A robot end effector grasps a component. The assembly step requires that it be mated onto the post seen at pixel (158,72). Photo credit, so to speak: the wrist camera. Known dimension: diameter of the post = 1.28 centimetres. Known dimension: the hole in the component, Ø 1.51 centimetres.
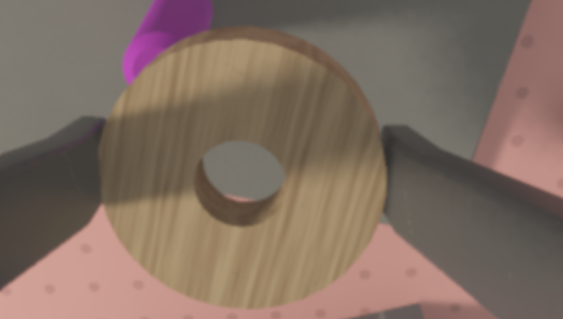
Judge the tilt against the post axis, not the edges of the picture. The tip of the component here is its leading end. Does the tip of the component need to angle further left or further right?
Further left

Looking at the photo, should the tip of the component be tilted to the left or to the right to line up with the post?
To the left.

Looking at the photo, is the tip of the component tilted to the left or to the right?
To the right.

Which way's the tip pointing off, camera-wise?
Away from the camera.

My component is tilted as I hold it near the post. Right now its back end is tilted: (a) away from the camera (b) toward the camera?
b

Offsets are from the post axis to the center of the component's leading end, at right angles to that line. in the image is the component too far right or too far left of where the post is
too far right

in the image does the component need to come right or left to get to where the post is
left

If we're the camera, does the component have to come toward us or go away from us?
toward us

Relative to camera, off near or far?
Far

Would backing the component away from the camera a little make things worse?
Yes
